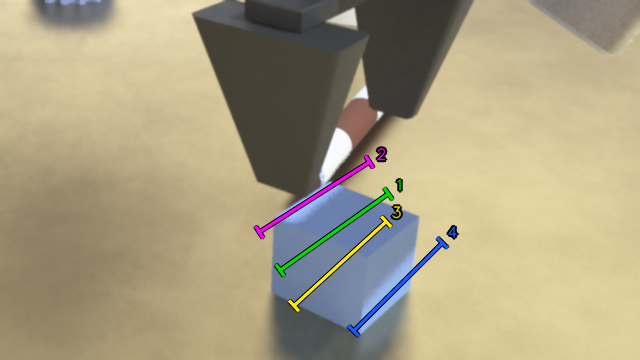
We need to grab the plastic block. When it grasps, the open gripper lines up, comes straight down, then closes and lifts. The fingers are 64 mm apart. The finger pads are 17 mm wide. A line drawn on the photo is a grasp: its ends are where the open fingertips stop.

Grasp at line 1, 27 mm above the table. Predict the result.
It's held firmly, and lifts cleanly.
